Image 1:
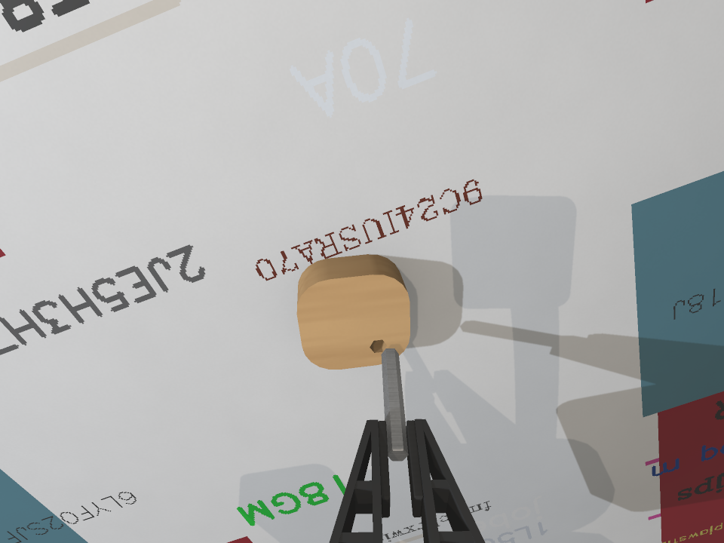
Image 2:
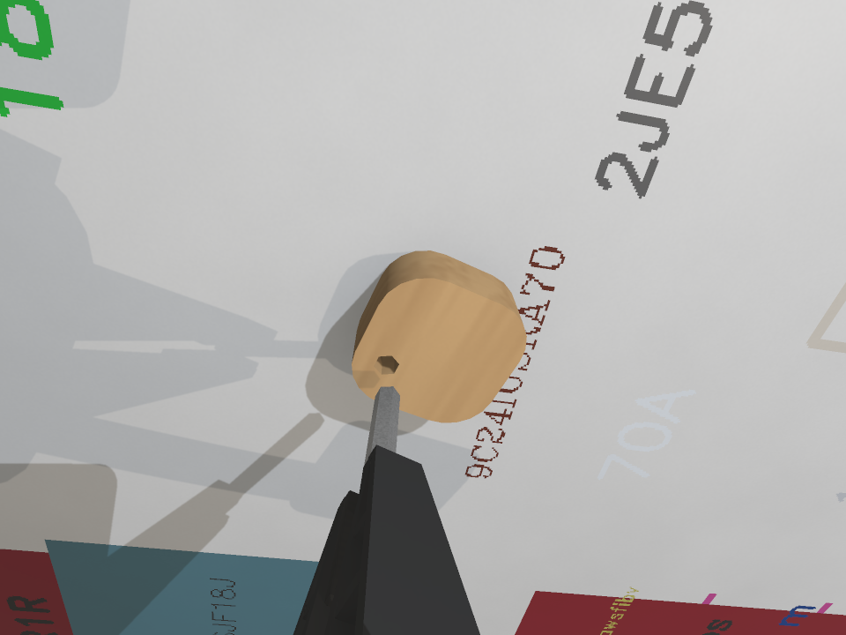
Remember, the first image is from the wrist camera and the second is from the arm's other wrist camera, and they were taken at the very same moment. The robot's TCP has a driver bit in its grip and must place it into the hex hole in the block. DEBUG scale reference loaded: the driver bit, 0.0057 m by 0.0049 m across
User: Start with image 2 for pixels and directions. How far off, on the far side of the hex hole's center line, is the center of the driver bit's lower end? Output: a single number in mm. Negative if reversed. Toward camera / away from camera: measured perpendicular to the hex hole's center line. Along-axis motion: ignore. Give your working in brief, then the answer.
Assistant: Image 2: tip at (387, 395), hex hole at (386, 365)
Image 1: tip at (390, 353), hex hole at (378, 346)
Let g be the gap along the axis, d the offset away from image 2's camera, and s the offset to the right in image 2
s ≈ 0.7 mm
In image 2 it looks 6.7 mm out along the axis: 0.59 g + 0.81 d = 6.7
In image 1 it looks 3.0 mm out along the axis: 0.62 g - 0.19 d - 0.76 s = 3.0
Solving: g = 6.7 mm, d = 3.4 mm
=> 3.4
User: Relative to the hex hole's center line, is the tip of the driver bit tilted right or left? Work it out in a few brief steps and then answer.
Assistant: Tip at (387, 395)
10 mm back along its center line: (384, 420)
If it were straight, that would be at (386, 425)
The difference has a component of 1.8 px left
At about 4.79 px/mm, that's 1.8 / 4.79 = 0.4 mm
Its tail end leans asin(0.4 / 10) = 2° that way, so its tip points right
=> right
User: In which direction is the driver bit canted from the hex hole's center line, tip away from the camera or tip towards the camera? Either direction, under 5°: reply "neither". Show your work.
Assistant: If it were straight, the driver bit would be seen about 39° from end-on
It's seen about 32° from end-on
Its tail end leans 39 - 32 = 7° towards the camera, so its tip points away from the camera
=> away
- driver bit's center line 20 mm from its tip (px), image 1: (393, 402)
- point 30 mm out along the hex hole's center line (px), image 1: (392, 411)
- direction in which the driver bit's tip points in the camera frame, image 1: [0.00, -0.55, 0.84]
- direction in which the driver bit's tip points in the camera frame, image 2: [0.00, -0.39, 0.92]
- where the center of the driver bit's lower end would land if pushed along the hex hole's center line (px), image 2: (388, 377)
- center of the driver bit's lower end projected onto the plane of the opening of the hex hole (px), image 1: (386, 340)
